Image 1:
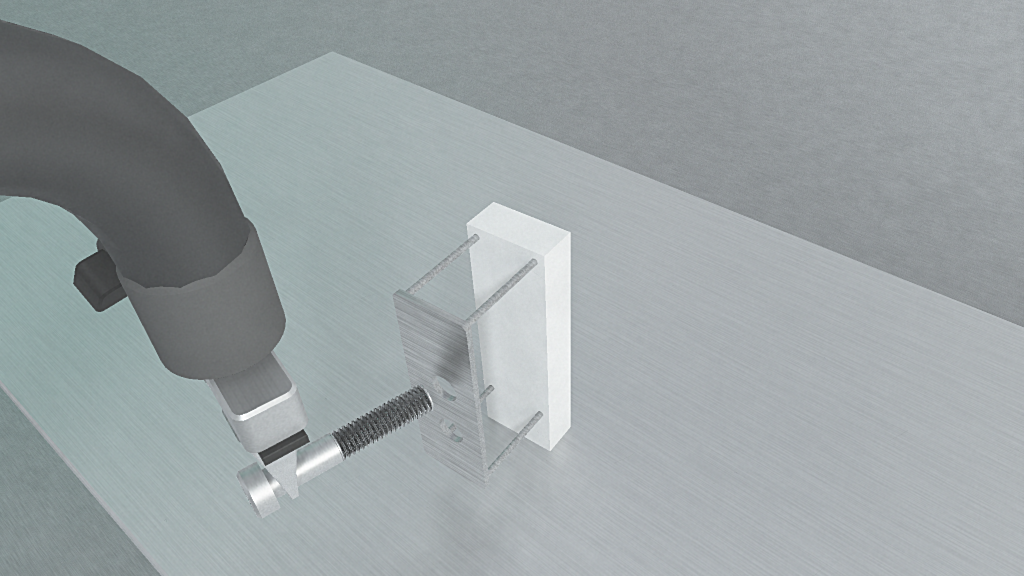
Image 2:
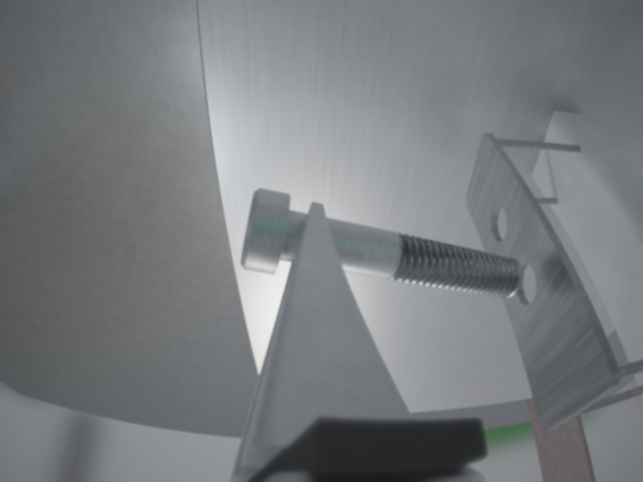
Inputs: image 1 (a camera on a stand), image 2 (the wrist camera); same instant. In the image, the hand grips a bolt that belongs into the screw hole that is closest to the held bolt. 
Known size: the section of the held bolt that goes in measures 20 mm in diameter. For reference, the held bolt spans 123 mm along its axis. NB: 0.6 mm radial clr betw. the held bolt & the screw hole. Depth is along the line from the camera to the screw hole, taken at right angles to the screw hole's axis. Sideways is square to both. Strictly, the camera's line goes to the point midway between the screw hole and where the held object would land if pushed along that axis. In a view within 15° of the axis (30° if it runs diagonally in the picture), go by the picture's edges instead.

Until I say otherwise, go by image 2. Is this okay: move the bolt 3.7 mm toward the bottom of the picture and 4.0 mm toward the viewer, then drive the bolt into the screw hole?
Not yet. That move goes the wrong way. Tilt the bolt's rear end 10° toward the bottom of the picture and 15° away from the viewer, pivoting on its tip. Shift the bolt 3.7 mm toward the bottom of the picture and 4.0 mm away from the viewer. Then push it straight in.

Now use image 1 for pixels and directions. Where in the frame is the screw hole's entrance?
[444, 388]

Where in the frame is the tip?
[426, 396]

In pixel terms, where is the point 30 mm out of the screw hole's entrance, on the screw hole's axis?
[413, 418]

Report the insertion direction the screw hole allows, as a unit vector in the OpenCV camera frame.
[0.59, -0.56, 0.58]

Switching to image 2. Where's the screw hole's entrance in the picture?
[525, 284]

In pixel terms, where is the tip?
[509, 278]

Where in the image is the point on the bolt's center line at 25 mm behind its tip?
[469, 270]

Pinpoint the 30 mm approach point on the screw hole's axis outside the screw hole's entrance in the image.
[472, 288]

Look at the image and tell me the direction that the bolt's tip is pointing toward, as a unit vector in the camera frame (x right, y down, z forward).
[0.96, 0.19, 0.20]

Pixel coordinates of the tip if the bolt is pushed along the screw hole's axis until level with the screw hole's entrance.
[528, 276]

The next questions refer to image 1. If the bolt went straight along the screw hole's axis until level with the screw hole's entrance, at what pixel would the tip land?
[437, 385]

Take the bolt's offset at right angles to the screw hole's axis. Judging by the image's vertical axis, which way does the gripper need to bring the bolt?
Down

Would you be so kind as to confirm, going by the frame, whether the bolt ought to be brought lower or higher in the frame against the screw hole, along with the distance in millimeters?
Lower, 4.2 mm
